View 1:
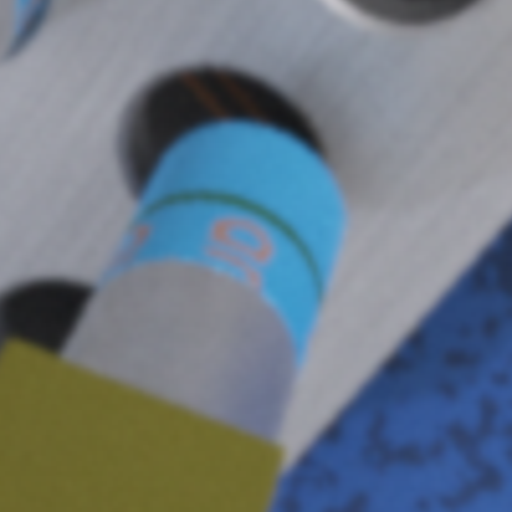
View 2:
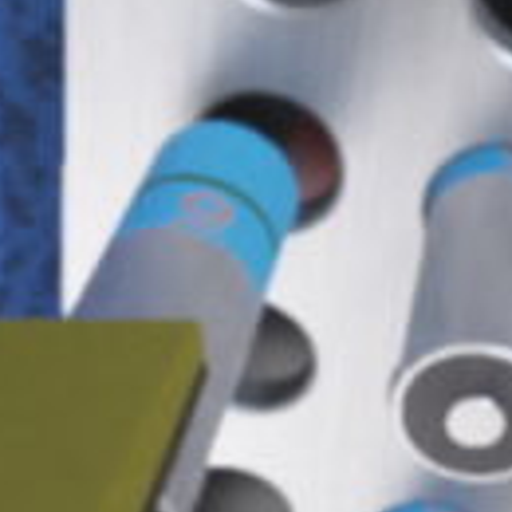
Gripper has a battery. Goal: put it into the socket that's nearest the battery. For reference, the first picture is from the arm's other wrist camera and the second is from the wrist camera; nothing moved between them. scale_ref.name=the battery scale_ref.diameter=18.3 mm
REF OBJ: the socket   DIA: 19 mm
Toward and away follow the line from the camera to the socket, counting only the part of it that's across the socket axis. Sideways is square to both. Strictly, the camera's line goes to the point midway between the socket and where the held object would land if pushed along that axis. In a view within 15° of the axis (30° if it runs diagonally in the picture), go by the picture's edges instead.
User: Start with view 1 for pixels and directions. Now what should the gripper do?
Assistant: Shift the battery 4 mm left. Then push it straight in.
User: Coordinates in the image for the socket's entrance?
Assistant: (223,162)
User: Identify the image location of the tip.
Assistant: (250,209)
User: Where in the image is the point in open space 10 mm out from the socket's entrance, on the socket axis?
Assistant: (201,210)
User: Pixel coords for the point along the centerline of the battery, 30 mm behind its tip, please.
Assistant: (180,377)
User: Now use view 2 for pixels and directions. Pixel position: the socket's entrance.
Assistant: (265,165)
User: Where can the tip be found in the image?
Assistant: (224,188)
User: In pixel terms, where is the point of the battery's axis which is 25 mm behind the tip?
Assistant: (178,293)
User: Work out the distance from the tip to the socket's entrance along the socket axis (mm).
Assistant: 6 mm
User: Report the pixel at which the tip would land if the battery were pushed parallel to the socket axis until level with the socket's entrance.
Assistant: (234,165)
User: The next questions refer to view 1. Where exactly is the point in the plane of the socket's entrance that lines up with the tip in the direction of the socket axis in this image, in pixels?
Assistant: (262,179)
